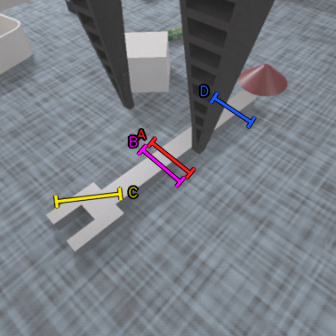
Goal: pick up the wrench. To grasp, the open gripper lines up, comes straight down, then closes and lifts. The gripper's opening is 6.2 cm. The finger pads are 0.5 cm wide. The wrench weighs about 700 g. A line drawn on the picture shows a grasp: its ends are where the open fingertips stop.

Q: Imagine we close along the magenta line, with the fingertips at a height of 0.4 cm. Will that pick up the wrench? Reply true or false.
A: true
